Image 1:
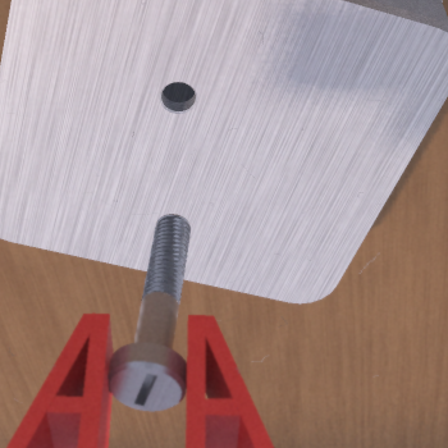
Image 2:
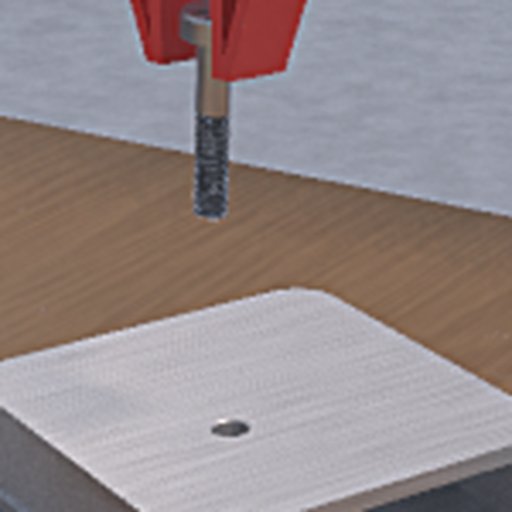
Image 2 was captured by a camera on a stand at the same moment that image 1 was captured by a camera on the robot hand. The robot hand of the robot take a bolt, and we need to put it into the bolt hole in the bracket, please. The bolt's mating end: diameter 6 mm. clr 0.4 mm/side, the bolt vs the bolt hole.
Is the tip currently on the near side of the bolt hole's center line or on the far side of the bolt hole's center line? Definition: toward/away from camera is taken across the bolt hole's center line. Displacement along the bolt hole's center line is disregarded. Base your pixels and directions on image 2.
Near side
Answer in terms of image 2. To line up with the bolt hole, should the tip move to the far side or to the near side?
Far side
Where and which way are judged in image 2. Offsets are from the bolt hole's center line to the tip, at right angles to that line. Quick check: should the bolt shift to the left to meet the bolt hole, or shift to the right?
It should shift to the right.
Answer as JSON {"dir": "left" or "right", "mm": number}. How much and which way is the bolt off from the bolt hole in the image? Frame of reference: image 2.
{"dir": "left", "mm": 0.7}
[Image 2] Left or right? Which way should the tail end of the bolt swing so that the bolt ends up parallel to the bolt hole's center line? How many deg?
Left, 5°
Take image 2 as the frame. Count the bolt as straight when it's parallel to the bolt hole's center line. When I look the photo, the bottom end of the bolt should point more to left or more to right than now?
right
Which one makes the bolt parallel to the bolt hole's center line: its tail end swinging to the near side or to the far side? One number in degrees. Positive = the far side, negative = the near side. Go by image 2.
+2
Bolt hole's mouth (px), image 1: [178, 98]
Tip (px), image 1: [173, 226]
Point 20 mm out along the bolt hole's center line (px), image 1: [176, 159]
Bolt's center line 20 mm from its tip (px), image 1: [158, 316]
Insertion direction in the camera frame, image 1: [0.01, -0.70, 0.72]
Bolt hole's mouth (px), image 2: [230, 427]
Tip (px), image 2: [210, 213]
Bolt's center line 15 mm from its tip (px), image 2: [212, 125]
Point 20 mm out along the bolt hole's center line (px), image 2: [222, 321]
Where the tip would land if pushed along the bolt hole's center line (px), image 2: [226, 429]
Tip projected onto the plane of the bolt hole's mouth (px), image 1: [178, 93]
